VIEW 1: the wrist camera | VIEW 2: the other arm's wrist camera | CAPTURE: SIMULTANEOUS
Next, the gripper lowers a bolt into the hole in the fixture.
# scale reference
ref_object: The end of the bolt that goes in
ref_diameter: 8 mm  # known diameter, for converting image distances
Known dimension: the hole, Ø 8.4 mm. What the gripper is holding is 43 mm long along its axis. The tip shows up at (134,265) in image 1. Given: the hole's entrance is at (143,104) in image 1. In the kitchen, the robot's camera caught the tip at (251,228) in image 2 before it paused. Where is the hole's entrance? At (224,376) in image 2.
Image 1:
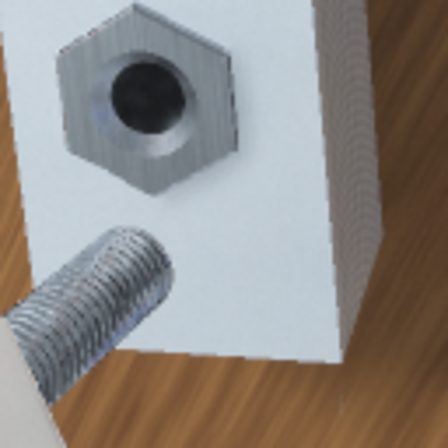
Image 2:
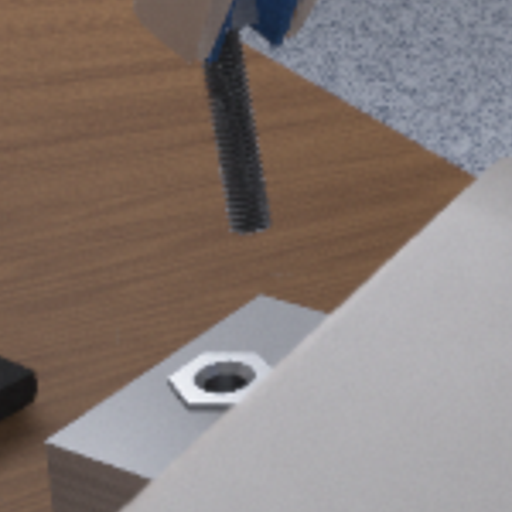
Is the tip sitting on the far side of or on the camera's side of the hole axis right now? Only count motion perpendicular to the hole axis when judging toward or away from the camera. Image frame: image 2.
camera's side
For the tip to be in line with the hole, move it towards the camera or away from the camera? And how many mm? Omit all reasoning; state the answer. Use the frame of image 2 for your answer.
away, 6.9 mm
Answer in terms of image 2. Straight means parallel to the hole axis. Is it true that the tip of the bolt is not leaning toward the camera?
No
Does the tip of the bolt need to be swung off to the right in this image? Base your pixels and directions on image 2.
No.
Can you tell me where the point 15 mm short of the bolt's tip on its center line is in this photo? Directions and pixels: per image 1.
(53,337)
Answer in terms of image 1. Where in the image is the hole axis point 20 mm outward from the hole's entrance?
(90,174)
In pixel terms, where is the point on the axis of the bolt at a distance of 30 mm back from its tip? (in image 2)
(224,70)
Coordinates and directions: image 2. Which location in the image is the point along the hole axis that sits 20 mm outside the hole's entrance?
(221,289)
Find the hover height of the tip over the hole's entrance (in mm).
36.2 mm
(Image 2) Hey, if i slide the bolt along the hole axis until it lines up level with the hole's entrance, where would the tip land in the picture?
(255,392)
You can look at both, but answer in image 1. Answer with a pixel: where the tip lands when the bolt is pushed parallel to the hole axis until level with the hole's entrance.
(223,121)
